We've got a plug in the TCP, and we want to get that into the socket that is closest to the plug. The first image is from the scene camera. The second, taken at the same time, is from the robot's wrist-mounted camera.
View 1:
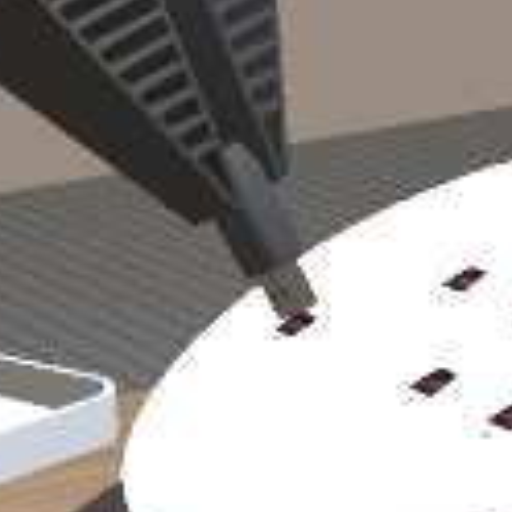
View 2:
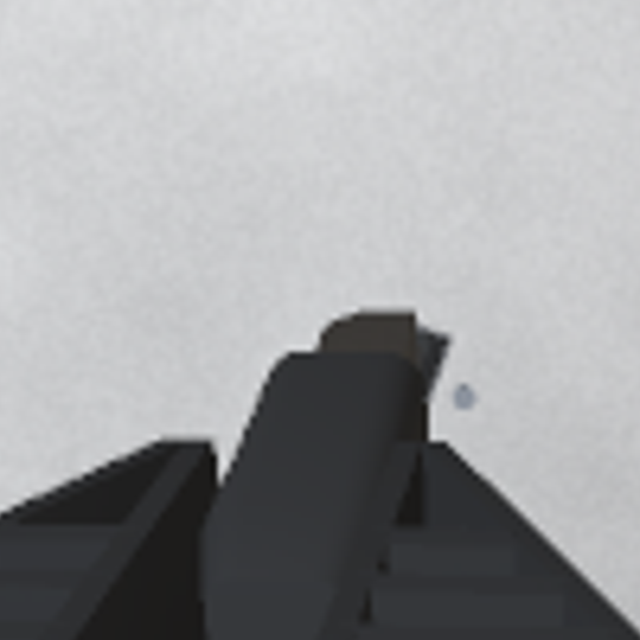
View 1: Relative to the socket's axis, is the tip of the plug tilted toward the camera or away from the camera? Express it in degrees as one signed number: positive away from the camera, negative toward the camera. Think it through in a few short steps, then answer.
If it were straight, the plug would be seen about 65° from end-on
It's seen about 81° from end-on
Its back end leans 81 - 65 = 16° away from the camera, so its tip points toward the camera
Answer: -16
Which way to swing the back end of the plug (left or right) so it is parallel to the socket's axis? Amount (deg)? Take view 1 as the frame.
Right, 2°
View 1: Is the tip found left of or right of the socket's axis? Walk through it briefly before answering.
Tip at (301, 310), socket at (296, 323)
Gap along the axis ≈ 2.9 mm
Pushed straight in, it lands at (306, 320)
Its miss has a component of 9.9 px right
Scale that way ≈ 4.5 px/mm
Offset = 9.9 / 4.5 = 2.2 mm
Answer: Right
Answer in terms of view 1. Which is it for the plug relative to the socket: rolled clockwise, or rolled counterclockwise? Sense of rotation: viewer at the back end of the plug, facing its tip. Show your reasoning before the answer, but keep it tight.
Across its tip, its midline runs from (290, 317) to (311, 303)
Matched to the socket, that would run from (287, 318) to (314, 302)
So it's rolled about 22° counterclockwise
Answer: Counterclockwise
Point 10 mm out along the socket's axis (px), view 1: (278, 287)
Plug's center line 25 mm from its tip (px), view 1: (248, 213)
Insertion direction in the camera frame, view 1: [0.46, 0.80, 0.38]
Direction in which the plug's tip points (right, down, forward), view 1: [0.49, 0.87, 0.11]
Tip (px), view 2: (373, 355)
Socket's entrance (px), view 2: (387, 371)
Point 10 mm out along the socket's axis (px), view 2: (390, 400)
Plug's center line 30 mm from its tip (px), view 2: (310, 556)
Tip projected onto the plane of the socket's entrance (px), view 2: (372, 347)
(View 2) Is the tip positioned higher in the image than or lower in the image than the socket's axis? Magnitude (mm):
Higher, 2.0 mm
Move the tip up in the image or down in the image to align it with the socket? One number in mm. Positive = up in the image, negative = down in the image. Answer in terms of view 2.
-2.0
